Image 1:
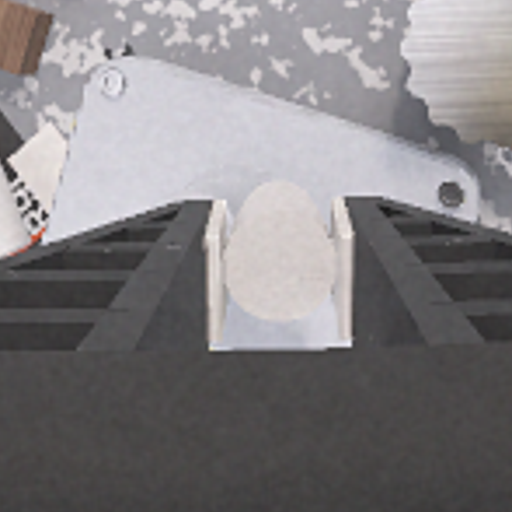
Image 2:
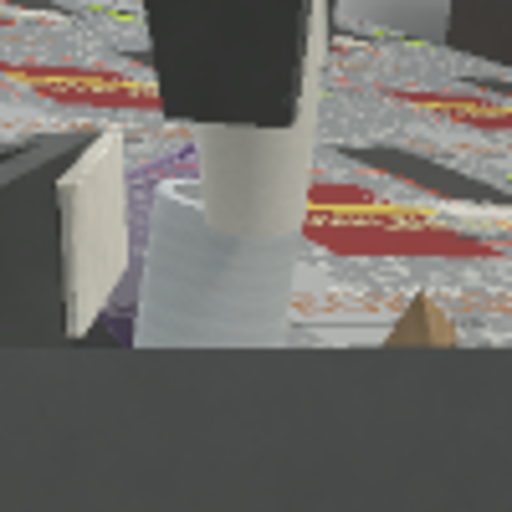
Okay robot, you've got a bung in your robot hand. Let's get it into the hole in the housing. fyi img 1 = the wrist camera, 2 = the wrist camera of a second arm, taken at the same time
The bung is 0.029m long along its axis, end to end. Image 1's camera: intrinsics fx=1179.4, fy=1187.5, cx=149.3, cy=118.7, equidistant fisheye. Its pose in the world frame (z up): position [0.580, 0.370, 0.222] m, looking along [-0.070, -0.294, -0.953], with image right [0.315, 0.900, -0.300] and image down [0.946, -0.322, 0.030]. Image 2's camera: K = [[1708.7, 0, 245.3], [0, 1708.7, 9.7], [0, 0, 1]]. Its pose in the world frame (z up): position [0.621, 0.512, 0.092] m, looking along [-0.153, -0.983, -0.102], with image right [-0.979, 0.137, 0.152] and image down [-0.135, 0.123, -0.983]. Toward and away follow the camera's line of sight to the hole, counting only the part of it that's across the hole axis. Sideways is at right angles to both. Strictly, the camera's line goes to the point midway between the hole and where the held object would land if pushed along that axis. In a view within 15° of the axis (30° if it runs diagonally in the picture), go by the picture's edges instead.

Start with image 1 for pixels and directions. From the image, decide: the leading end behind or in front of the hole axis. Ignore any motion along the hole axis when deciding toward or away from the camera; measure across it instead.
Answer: in front
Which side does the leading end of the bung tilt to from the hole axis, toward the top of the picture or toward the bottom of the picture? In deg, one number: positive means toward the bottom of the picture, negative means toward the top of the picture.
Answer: -10.5
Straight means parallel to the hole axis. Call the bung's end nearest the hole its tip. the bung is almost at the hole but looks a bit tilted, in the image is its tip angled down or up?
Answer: its tip is angled up.
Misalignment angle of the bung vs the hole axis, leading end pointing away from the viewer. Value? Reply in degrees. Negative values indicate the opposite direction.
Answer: +7.4
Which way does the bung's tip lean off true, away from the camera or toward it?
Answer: Away
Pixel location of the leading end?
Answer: [278, 217]
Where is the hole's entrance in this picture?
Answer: [187, 249]
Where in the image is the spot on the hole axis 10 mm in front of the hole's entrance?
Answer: [168, 258]
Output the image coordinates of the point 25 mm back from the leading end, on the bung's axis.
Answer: [279, 259]
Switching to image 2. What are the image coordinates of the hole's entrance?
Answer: [231, 196]
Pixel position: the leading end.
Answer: [254, 217]
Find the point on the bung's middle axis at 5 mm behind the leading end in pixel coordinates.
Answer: [255, 174]
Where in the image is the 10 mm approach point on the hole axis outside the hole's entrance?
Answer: [243, 114]
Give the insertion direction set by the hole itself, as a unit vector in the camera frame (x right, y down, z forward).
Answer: [-0.15, 0.98, 0.10]
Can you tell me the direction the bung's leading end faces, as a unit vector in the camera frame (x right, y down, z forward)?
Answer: [-0.01, 0.96, 0.28]
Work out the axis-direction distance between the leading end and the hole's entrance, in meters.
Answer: 0.0014 m
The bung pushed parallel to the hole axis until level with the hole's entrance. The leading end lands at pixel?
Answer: [252, 229]
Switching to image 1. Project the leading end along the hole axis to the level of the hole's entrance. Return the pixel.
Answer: [280, 216]
